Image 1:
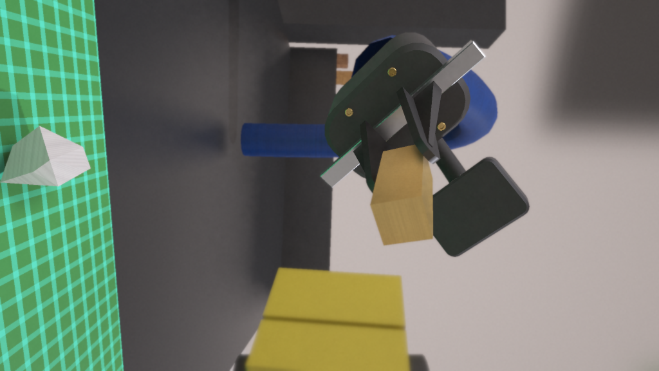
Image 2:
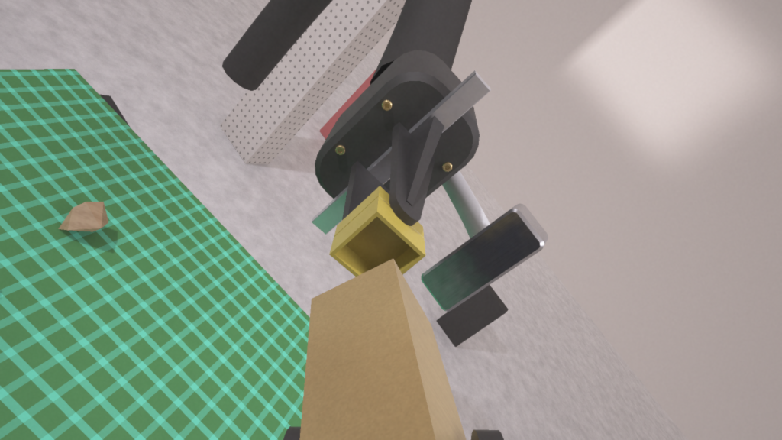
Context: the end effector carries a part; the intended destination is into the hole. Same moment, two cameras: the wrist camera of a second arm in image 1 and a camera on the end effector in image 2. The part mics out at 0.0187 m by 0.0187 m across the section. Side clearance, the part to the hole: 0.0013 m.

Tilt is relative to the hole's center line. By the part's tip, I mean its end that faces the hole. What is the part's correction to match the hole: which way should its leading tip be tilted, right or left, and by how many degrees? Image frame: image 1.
Right, 7 degrees
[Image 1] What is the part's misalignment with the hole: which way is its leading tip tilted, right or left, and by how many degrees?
Left, 7 degrees
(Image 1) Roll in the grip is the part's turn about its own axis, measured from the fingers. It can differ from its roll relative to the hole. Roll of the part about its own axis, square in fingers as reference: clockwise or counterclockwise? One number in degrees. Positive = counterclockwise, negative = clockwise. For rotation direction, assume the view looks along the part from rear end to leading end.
27
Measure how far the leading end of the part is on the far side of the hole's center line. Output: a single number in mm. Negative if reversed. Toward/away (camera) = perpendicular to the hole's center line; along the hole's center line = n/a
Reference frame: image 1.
16.1
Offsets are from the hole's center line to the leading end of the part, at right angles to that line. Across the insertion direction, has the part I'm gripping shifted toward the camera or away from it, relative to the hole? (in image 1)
It has shifted away from the camera.
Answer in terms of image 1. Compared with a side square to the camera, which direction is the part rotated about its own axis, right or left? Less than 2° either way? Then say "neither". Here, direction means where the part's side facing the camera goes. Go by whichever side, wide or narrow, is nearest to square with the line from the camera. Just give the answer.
Left
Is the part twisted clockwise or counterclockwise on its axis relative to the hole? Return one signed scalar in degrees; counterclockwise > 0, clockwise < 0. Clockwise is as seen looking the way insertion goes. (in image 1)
-18
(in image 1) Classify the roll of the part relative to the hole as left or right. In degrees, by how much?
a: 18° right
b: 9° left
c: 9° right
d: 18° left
d
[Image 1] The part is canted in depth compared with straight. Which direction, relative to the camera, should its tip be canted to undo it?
Toward the camera
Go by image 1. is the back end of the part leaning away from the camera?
no
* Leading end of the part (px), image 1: (401, 222)
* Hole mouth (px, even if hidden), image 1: (338, 317)
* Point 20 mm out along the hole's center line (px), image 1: (345, 259)
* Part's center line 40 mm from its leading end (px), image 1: (407, 171)
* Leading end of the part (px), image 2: (373, 312)
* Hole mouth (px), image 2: (377, 255)
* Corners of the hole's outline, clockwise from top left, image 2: (334, 254), (377, 216), (420, 255), (377, 290)
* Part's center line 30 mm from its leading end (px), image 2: (387, 425)
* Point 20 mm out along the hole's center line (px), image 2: (374, 287)
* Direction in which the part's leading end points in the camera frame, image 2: [-0.11, -0.40, 0.91]
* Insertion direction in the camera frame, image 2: [0.01, -0.44, 0.90]
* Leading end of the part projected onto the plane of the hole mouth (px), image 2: (383, 194)
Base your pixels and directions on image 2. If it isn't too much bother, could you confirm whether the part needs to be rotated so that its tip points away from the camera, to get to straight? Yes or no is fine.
No
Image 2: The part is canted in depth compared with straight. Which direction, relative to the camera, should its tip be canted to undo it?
Toward the camera
